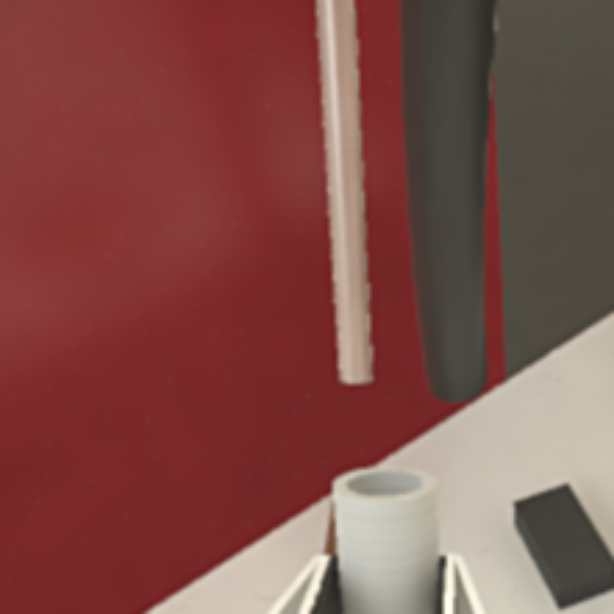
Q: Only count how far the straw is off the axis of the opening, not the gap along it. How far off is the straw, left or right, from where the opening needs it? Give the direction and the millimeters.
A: 4.3 mm left
